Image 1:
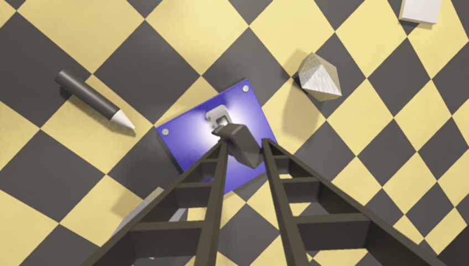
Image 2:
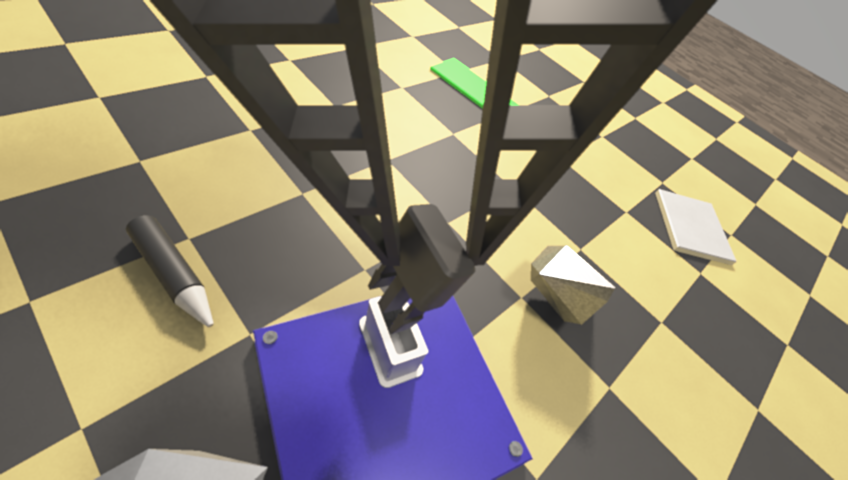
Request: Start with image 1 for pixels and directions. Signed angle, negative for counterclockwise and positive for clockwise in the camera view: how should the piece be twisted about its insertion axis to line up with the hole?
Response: 6°

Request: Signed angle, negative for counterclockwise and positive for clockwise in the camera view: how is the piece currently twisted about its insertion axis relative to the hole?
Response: -6°

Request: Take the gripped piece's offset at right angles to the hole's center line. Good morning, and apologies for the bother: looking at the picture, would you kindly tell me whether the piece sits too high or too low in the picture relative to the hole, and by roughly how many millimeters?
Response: Too low, by 2.7 mm

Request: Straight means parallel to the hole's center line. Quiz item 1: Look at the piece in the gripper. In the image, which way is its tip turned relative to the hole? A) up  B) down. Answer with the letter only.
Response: B

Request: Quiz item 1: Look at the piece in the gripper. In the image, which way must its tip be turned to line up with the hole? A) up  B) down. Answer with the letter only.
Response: A

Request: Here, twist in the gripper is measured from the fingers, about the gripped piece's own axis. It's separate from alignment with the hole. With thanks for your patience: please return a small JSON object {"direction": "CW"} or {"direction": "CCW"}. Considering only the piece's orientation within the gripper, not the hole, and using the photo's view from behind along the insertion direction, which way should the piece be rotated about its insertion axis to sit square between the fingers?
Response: {"direction": "CW"}

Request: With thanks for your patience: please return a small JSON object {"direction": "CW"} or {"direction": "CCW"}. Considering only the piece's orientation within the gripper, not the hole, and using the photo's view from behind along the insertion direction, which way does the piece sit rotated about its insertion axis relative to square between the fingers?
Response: {"direction": "CCW"}

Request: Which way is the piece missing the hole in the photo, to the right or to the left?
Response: It's missing it to the left.

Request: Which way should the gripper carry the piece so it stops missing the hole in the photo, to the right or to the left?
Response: It should carry it to the right.

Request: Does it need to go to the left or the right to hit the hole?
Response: right

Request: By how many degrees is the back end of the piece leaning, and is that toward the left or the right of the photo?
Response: 14°, toward the right.
